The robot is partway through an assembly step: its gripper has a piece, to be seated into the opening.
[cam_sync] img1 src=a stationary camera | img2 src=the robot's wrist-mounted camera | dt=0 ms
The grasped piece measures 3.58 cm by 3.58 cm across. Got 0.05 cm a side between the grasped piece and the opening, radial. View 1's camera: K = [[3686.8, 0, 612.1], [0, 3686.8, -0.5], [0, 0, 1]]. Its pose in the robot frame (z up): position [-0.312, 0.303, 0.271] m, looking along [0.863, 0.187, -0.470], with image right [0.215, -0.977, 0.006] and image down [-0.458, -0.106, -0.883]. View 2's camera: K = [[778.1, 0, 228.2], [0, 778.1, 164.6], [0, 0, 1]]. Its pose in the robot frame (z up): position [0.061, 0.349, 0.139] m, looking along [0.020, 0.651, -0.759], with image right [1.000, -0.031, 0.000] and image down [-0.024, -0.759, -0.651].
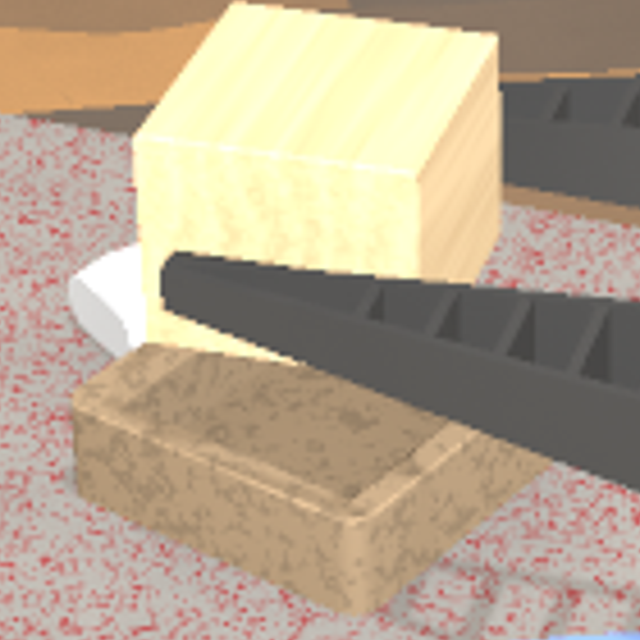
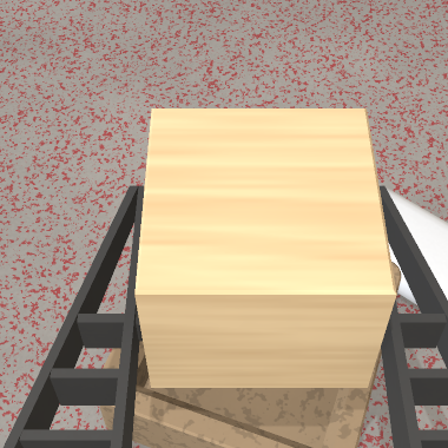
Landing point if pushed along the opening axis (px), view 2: (254, 330)

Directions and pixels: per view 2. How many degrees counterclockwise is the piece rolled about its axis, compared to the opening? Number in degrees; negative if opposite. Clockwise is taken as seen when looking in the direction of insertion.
+20

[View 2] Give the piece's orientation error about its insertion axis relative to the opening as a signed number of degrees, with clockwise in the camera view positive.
-20°

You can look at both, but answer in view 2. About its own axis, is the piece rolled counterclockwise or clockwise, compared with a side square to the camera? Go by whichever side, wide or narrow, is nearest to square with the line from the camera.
Counterclockwise
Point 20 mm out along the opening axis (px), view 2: (259, 269)
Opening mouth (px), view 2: (256, 325)
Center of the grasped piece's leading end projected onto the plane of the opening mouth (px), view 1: (330, 374)
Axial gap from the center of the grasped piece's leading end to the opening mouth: 13.0 mm
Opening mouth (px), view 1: (324, 372)

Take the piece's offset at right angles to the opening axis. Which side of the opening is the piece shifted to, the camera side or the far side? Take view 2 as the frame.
The camera side, 1.0 mm.
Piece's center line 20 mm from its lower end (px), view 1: (322, 153)
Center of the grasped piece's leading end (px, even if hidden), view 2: (256, 295)
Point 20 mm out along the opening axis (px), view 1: (319, 240)
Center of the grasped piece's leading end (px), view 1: (327, 289)
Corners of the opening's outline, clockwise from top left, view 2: (202, 227), (371, 277), (322, 446), (130, 378)
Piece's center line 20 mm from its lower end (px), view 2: (260, 230)
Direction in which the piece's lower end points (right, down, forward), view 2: [0.00, 0.65, 0.76]

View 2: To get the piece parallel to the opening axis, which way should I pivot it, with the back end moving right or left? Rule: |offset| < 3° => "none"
none
